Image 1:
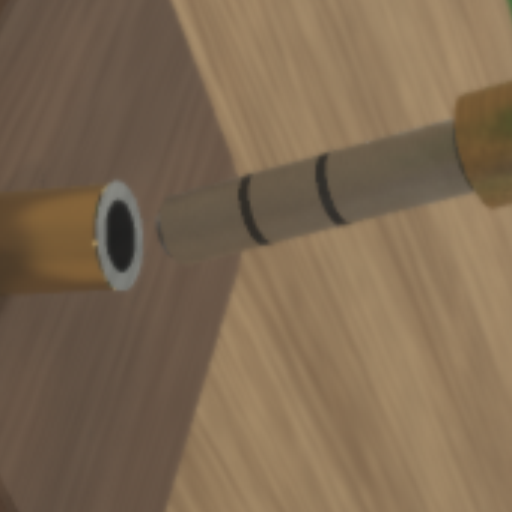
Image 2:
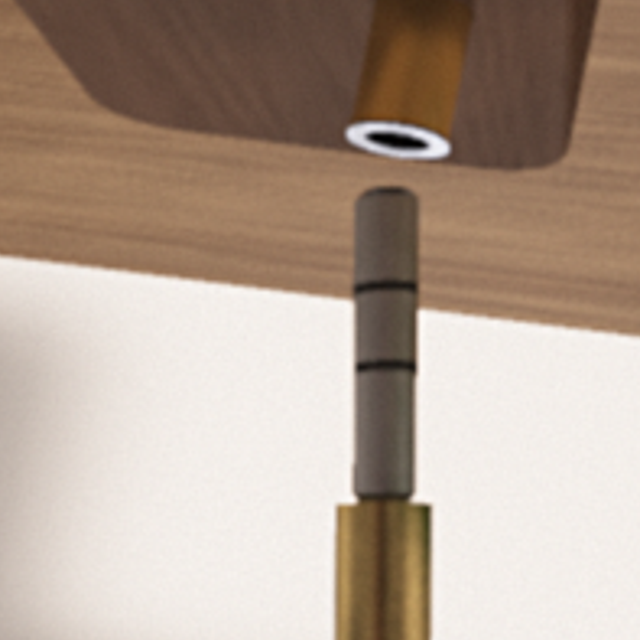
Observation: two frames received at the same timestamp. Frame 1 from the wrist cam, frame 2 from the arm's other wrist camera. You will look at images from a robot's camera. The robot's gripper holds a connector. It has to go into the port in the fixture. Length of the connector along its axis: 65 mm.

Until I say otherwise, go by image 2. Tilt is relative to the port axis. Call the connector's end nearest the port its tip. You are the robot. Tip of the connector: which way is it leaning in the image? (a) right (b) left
b
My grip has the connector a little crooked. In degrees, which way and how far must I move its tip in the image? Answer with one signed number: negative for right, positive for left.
-11.0°
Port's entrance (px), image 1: (120, 235)
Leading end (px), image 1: (169, 232)
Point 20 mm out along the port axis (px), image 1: (328, 221)
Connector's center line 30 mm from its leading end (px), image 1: (478, 151)
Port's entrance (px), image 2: (397, 140)
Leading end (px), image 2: (387, 191)
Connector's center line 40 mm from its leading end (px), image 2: (383, 607)
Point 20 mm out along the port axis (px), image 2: (356, 347)
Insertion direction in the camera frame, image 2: [0.19, -0.98, -0.07]
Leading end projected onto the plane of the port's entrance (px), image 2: (397, 140)
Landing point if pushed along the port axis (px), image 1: (120, 236)
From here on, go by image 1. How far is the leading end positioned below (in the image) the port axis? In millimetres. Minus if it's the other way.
0.0
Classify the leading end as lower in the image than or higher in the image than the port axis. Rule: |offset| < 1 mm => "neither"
neither
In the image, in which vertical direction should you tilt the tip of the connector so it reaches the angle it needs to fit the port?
Up
